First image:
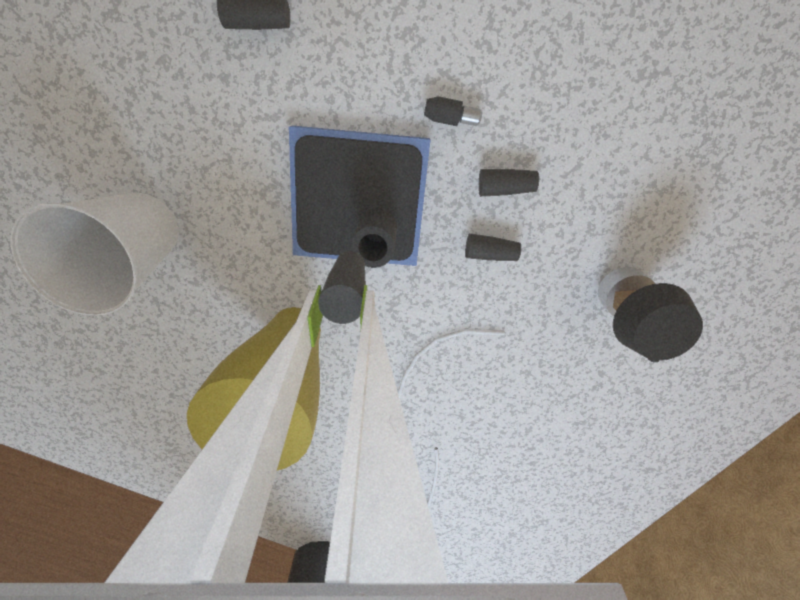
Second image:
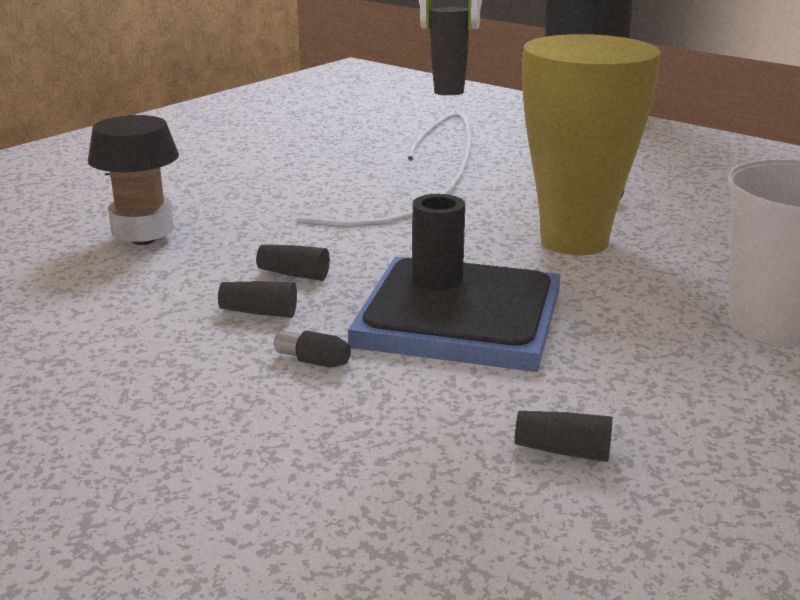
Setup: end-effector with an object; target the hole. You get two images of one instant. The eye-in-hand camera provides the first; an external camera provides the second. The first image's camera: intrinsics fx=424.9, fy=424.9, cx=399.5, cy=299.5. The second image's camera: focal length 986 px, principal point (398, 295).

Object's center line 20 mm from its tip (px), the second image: (449, 50)
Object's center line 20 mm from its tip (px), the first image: (346, 283)
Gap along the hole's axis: 61.9 mm
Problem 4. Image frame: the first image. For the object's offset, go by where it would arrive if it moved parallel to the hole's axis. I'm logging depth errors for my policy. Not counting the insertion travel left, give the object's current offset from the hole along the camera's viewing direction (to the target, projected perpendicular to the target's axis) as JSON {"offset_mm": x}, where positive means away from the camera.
{"offset_mm": -11.7}
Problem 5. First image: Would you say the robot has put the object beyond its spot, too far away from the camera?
No
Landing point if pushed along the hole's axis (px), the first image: (363, 226)
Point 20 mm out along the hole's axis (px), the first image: (370, 259)
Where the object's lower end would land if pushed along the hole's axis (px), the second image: (446, 213)
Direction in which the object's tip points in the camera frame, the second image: [0.01, 0.92, 0.38]
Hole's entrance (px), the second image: (438, 203)
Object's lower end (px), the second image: (449, 92)
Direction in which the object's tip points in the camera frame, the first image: [0.00, -0.51, 0.86]
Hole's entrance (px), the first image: (372, 247)
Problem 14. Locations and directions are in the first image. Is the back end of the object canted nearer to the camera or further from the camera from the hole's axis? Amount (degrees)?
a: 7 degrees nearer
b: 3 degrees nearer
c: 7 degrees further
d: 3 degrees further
d
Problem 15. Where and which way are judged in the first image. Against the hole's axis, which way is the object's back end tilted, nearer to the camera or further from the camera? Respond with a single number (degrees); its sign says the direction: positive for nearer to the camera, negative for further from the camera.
-3
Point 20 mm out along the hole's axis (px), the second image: (439, 166)
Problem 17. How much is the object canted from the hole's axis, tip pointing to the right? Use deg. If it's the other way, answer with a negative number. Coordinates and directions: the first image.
-2
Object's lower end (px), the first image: (350, 264)
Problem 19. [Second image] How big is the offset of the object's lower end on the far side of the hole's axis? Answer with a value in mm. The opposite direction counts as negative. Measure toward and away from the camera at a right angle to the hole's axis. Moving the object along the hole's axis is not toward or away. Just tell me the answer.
-14.5
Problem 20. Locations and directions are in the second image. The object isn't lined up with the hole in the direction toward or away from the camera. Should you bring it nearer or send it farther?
Farther
